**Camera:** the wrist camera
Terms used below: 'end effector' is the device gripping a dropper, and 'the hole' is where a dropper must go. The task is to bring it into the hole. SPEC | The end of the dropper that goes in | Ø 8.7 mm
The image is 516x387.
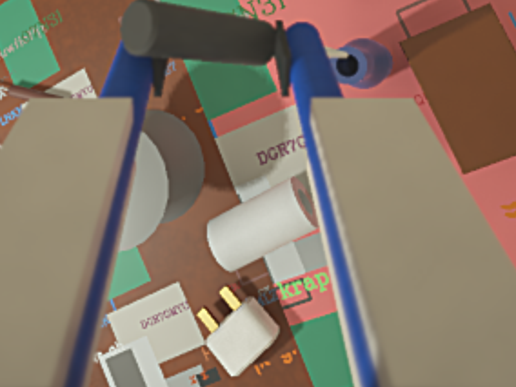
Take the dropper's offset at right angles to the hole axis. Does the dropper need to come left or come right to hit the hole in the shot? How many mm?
Left, 2.5 mm
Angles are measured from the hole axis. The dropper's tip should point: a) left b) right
a
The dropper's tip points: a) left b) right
b
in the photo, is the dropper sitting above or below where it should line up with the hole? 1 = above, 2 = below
1
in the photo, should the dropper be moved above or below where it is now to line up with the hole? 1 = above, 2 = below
2
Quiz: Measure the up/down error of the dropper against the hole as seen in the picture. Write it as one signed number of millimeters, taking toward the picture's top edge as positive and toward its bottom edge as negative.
+4.2 mm
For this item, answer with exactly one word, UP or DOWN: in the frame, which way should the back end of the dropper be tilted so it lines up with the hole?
DOWN
